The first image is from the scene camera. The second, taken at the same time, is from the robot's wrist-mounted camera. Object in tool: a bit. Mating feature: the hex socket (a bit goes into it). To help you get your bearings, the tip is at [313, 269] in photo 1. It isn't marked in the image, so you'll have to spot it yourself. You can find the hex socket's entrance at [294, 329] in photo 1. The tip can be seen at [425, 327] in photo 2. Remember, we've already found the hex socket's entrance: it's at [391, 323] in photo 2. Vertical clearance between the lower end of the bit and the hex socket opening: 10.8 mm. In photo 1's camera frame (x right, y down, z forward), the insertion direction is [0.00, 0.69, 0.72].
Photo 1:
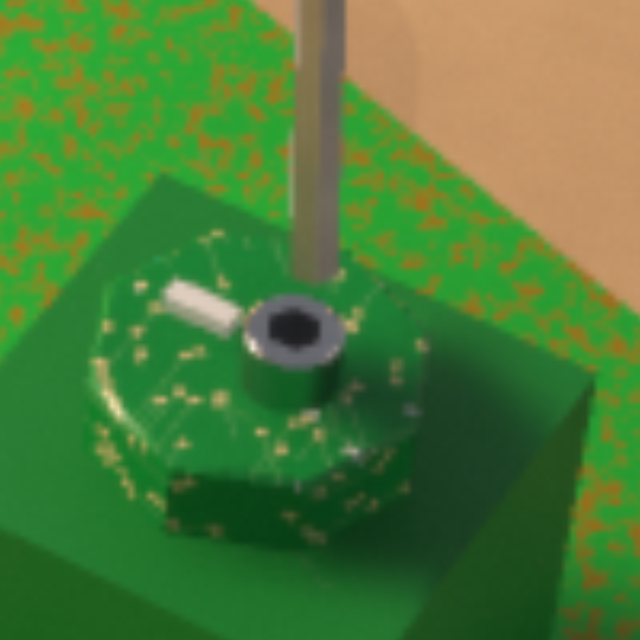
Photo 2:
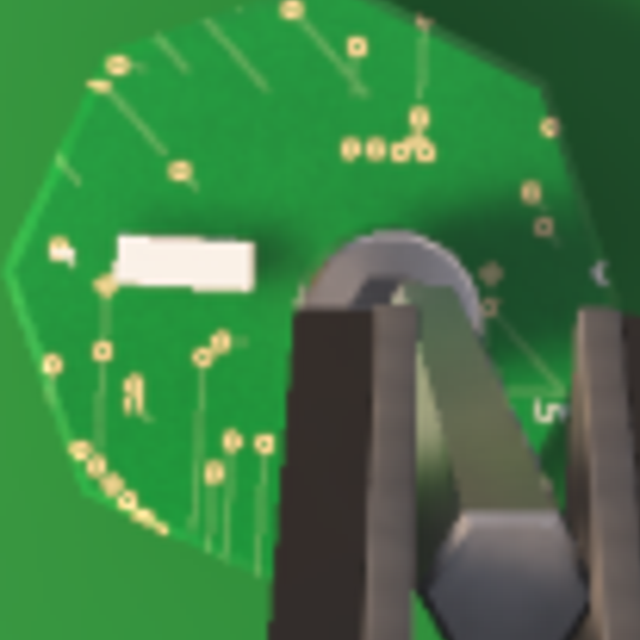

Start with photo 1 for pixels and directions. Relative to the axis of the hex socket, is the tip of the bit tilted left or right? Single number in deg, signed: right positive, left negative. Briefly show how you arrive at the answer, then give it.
Tip at [313, 269]
30 mm back along its center line: [318, 92]
If it were straight, that would be at [334, 94]
The difference has a component of 16.4 px left
At about 8.57 px/mm, that's 16.4 / 8.57 = 1.9 mm
Its tail end leans asin(1.9 / 30) = 4° that way, so its tip points right
So: 4

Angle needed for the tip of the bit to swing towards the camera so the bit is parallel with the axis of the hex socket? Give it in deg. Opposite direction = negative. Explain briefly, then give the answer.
Tip at [313, 269]
30 mm back along its center line: [318, 92]
If it were straight, that would be at [334, 94]
The difference has a component of 0.1 px closer to the camera
At about 5.98 px/mm, that's 0.1 / 5.98 = 0.0 mm
Its tail end leans asin(0.0 / 30) = 0° that way
So: 0

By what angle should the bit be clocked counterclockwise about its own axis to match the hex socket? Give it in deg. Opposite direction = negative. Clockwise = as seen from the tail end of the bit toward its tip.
-2

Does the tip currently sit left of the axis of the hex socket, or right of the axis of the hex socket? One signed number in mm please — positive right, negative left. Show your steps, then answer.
Tip at [313, 269], hex socket at [294, 329]
Gap along the axis ≈ 10.8 mm
Pushed straight in, it lands at [306, 329]
Its miss has a component of 12.0 px right
Scale that way ≈ 8.2 px/mm
Offset = 12.0 / 8.2 = 1.5 mm
So: 1.5

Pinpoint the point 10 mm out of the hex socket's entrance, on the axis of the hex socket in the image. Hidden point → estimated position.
[301, 273]

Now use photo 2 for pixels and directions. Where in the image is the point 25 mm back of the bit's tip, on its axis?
[441, 376]

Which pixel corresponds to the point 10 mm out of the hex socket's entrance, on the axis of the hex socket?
[404, 336]

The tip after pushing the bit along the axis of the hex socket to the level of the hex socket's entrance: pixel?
[410, 313]

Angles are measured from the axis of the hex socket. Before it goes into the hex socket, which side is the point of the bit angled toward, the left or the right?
It's angled toward the right.

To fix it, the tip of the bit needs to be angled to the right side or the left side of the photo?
It needs to be angled to the left side.
